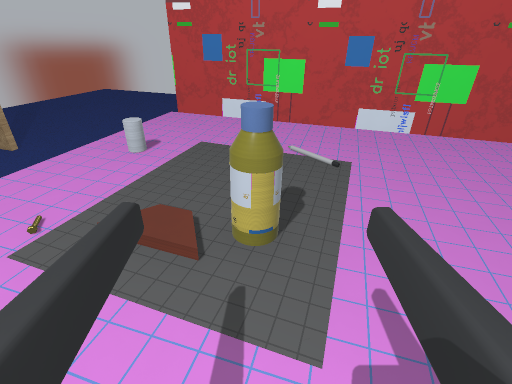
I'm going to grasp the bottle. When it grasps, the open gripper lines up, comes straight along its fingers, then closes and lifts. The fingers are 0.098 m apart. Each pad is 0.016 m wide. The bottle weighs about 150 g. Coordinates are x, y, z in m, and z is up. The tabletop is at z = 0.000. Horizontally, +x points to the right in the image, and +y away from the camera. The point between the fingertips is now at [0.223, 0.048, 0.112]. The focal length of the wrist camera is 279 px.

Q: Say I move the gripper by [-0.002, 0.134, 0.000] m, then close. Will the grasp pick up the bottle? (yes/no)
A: no

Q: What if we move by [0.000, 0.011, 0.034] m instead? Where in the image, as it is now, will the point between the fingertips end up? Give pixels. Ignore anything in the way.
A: [256, 133]

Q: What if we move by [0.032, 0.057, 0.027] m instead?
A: [312, 123]

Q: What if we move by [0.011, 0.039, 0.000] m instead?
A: [274, 179]

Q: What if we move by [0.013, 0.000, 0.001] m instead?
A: [286, 216]

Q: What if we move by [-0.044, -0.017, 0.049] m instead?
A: [107, 110]

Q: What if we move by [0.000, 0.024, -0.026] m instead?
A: [254, 233]

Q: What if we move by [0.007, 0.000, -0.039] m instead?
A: [268, 283]
